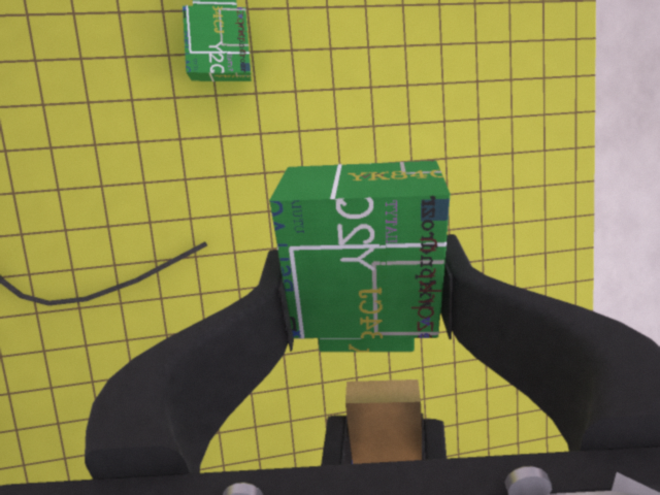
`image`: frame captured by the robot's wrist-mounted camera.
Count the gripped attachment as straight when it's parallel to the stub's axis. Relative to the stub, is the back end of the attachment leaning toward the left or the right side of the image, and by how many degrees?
Toward the right side, 2.1 degrees

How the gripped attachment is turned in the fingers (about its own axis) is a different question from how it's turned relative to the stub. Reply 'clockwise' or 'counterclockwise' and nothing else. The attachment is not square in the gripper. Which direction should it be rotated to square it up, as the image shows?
counterclockwise

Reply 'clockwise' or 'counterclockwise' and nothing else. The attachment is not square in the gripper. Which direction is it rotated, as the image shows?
clockwise

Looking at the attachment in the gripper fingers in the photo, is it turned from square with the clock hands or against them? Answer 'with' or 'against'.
with

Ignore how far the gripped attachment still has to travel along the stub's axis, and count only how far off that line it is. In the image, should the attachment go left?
No

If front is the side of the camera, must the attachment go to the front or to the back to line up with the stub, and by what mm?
To the front, 3.9 mm.

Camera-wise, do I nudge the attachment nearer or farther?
nearer
